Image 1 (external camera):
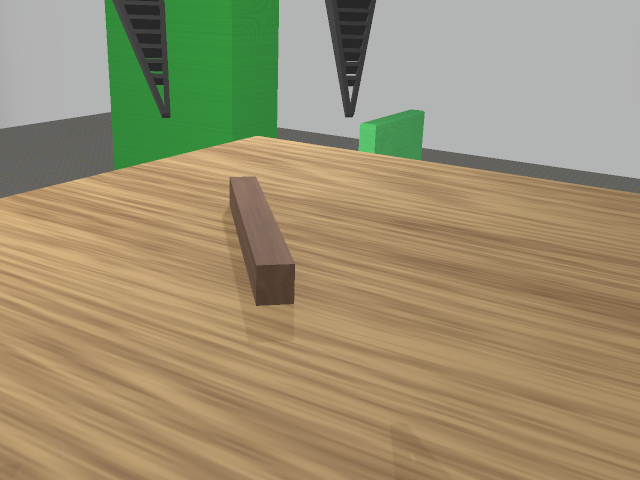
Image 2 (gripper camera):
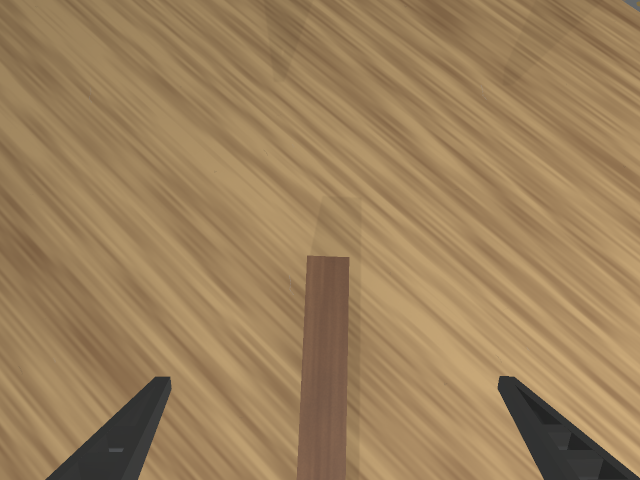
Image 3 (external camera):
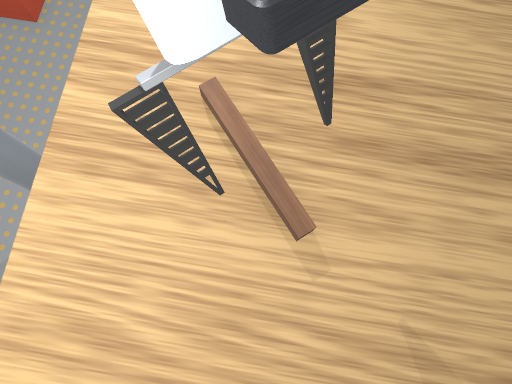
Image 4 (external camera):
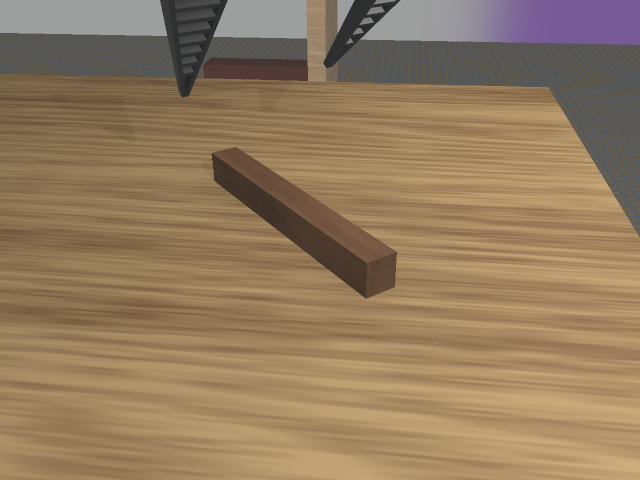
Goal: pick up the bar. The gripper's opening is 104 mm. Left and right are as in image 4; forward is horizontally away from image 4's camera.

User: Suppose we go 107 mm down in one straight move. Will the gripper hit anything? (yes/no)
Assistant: yes
